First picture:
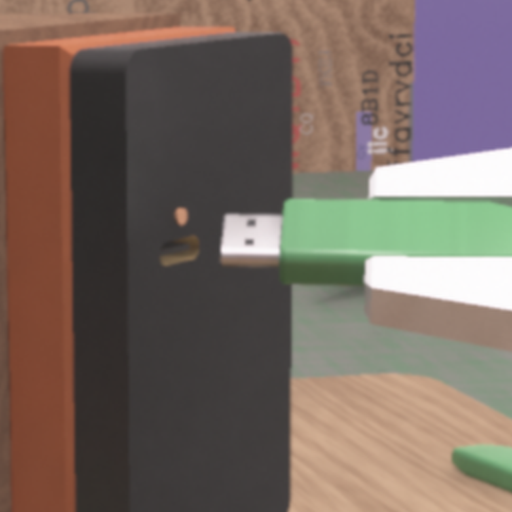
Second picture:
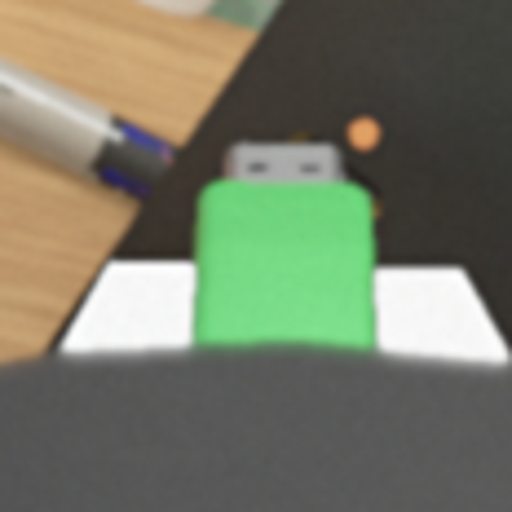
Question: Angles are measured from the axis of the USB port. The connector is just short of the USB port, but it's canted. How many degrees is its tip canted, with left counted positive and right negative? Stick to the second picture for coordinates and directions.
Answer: +23°

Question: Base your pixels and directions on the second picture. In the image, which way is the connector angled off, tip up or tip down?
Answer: Tip up

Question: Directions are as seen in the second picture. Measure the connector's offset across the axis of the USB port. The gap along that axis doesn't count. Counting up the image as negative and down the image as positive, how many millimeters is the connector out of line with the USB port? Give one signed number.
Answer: -3 mm

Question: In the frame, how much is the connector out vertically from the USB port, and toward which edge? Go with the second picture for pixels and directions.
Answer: 3 mm, toward the top edge

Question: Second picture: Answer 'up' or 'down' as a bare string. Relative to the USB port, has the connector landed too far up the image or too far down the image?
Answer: up

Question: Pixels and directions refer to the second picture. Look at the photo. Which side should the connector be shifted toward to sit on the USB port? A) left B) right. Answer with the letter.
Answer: B

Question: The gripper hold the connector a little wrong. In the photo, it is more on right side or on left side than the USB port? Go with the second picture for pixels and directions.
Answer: Left side

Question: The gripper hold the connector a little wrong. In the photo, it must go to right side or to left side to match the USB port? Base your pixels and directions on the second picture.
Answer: Right side

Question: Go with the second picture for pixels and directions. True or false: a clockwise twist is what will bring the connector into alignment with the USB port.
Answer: True

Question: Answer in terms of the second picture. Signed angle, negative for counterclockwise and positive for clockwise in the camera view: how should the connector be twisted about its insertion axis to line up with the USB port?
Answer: 30°

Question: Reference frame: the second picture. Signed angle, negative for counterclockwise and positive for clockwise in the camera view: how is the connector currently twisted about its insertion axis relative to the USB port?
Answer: -30°
